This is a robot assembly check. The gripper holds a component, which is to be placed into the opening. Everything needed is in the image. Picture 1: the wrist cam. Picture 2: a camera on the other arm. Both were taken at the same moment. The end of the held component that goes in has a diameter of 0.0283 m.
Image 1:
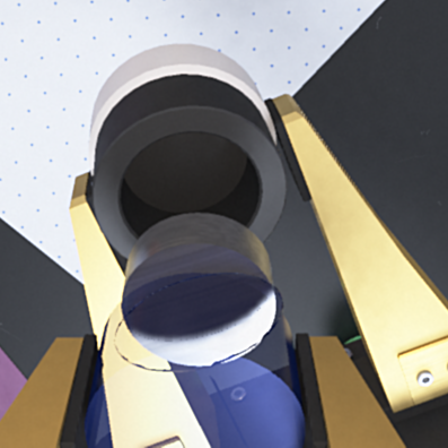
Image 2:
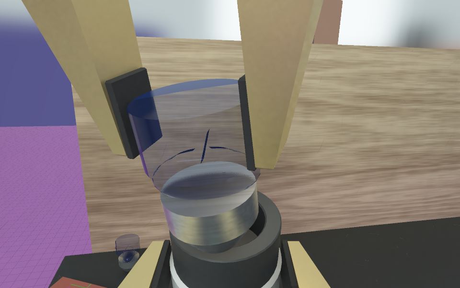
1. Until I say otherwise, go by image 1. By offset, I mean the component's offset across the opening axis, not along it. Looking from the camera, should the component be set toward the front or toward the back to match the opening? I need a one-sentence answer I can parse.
It should be set toward the front.

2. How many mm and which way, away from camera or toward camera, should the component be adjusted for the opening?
10.8 mm toward the camera.

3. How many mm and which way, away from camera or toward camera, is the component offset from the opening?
10.8 mm away from the camera.

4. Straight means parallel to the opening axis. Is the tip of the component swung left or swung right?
It's swung right.

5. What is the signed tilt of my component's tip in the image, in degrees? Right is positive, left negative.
7°
